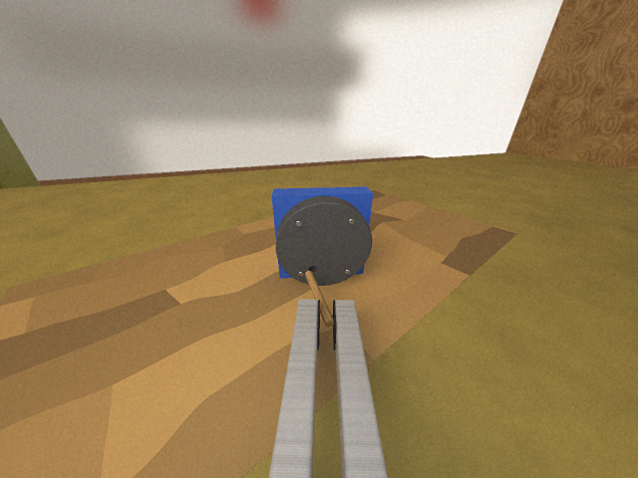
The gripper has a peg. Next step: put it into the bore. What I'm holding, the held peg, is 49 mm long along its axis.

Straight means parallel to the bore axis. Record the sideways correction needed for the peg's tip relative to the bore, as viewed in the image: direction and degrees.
Right, 12°
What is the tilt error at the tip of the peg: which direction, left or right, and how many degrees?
Left, 12°
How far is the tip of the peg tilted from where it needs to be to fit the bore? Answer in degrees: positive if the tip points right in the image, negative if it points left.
-12°
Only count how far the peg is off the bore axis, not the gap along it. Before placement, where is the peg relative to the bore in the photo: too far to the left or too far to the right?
It's too far to the left.
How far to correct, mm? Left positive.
-3.9 mm
